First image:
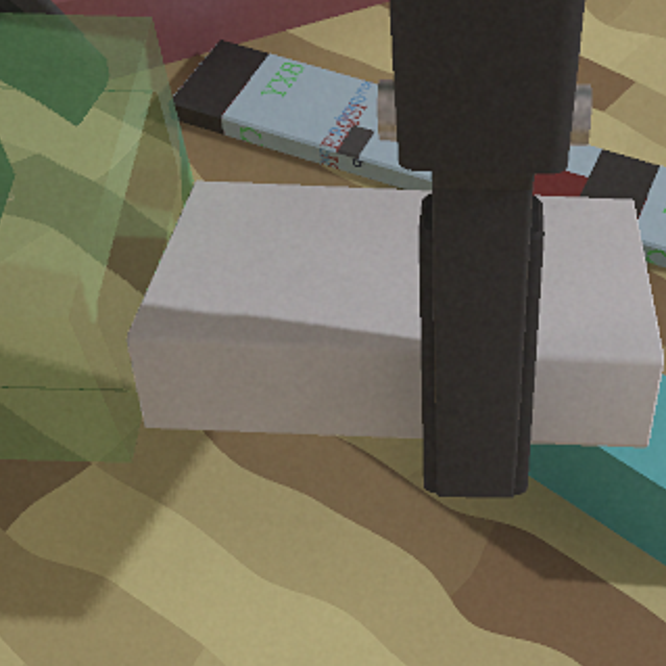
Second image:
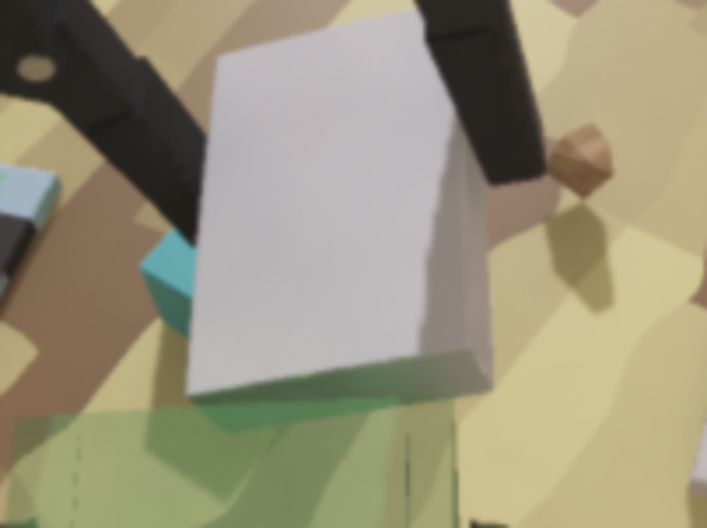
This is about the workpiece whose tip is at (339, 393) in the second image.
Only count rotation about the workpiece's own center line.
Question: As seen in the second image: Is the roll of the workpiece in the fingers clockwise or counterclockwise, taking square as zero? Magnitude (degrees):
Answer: 0.0°
